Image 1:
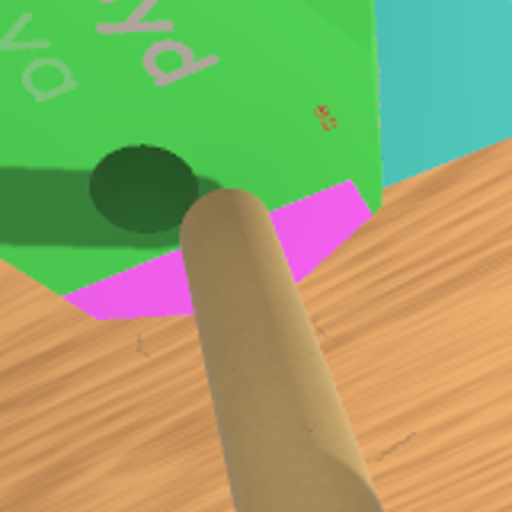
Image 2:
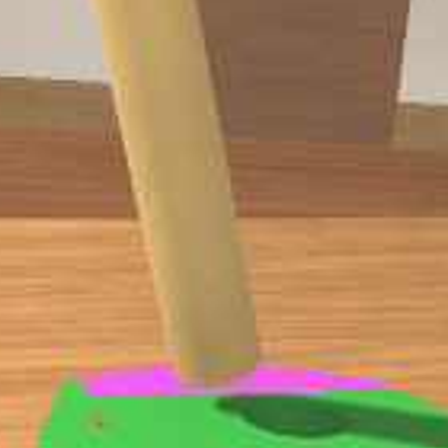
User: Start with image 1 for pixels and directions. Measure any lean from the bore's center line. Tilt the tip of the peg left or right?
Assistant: Right
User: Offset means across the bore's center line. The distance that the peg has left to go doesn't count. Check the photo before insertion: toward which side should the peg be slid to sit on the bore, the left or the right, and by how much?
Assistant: The left, 9.9 mm
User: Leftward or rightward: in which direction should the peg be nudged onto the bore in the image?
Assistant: Leftward
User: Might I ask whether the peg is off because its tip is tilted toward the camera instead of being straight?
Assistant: No
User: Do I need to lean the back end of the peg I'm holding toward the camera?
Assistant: No.
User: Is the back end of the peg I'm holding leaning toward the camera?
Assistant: Yes.
